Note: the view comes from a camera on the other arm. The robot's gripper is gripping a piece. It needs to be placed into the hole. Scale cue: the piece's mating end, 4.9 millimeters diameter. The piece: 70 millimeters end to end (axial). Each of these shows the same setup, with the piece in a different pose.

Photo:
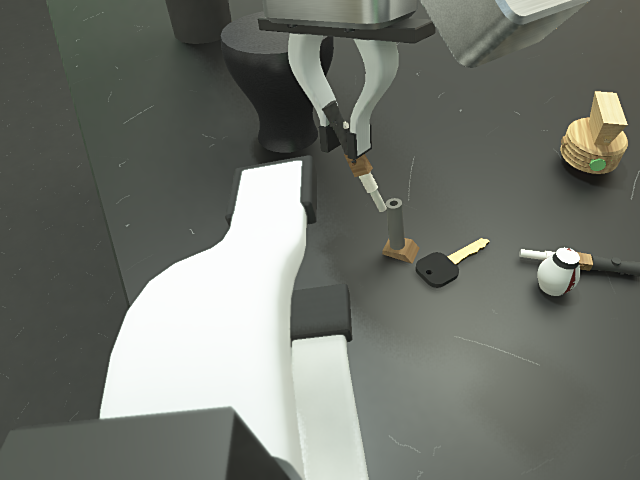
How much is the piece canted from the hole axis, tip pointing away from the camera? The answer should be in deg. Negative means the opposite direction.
-13
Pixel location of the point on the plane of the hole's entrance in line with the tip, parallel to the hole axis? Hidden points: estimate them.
(383, 212)
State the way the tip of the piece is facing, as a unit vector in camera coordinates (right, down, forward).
[0.48, 0.78, 0.41]
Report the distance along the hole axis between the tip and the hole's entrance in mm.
2.3 mm

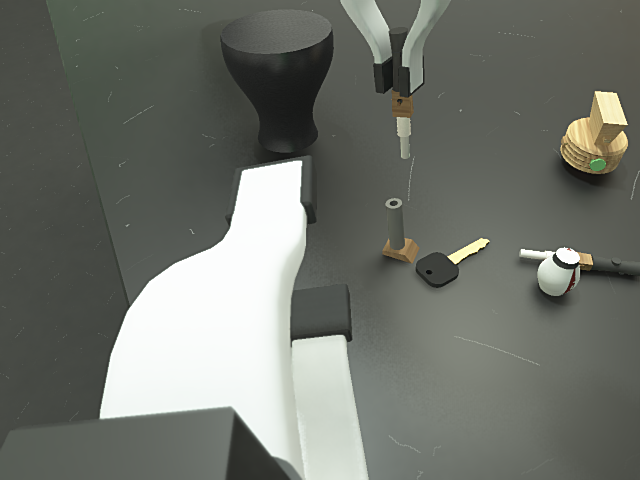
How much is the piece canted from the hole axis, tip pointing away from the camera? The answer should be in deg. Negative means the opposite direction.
0
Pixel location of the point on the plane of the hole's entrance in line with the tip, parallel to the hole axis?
(407, 197)
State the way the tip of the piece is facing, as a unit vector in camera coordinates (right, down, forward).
[0.17, 0.73, 0.66]
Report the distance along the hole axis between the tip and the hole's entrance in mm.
29.5 mm

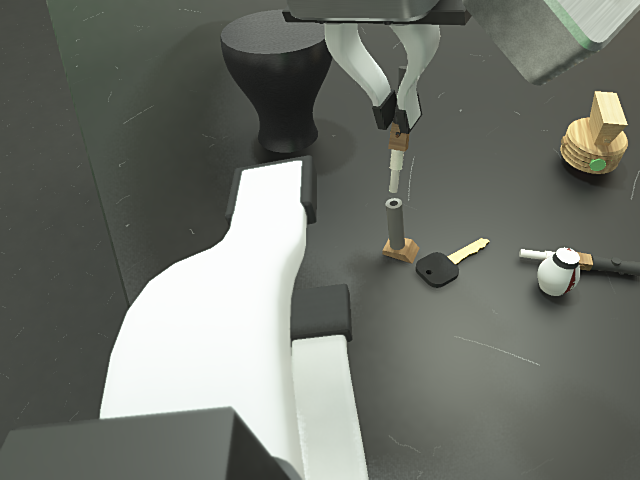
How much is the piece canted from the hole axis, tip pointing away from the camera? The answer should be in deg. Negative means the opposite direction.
-12
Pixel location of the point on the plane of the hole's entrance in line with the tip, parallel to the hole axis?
(394, 204)
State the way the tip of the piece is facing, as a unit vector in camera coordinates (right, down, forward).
[-0.02, 0.86, 0.51]
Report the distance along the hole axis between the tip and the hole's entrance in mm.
10.3 mm
